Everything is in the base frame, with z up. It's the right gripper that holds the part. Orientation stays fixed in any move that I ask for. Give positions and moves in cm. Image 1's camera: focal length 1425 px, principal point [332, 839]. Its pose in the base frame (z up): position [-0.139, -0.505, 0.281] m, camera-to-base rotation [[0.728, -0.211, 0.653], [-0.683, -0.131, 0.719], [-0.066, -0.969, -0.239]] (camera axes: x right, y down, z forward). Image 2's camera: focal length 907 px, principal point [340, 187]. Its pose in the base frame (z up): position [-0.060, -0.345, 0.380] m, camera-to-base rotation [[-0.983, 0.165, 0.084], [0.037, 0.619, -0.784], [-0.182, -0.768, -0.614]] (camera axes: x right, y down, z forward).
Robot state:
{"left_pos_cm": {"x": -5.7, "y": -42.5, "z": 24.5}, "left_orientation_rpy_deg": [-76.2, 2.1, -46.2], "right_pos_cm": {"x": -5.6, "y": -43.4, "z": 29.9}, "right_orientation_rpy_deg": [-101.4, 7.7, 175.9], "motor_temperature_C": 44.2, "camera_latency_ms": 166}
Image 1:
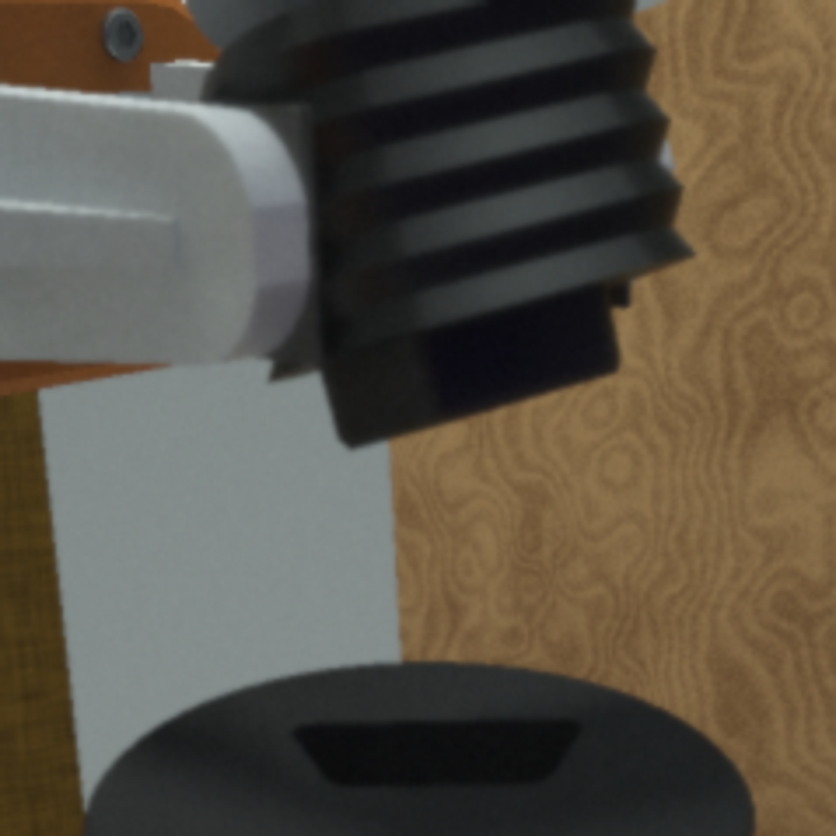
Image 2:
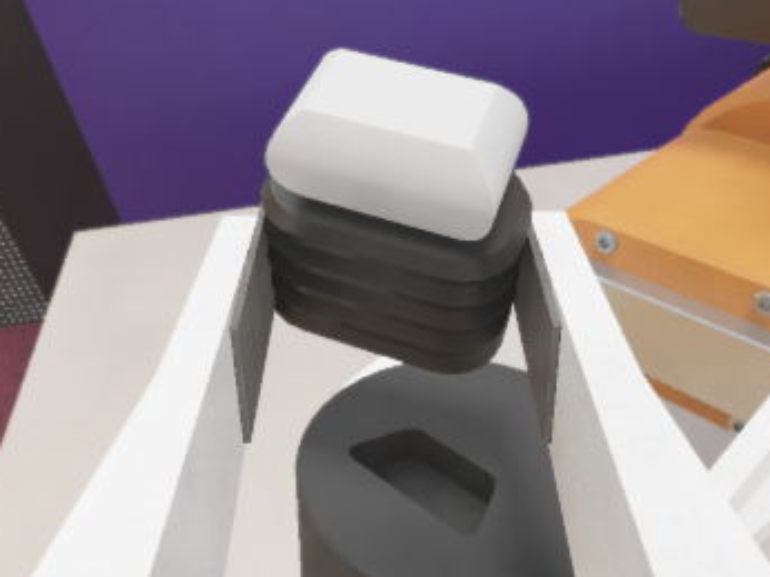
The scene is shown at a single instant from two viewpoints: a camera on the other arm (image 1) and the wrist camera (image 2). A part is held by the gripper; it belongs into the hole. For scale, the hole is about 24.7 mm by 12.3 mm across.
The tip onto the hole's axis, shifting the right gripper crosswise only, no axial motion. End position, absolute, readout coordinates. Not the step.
{"x": -6.2, "y": -43.3, "z": 29.8}
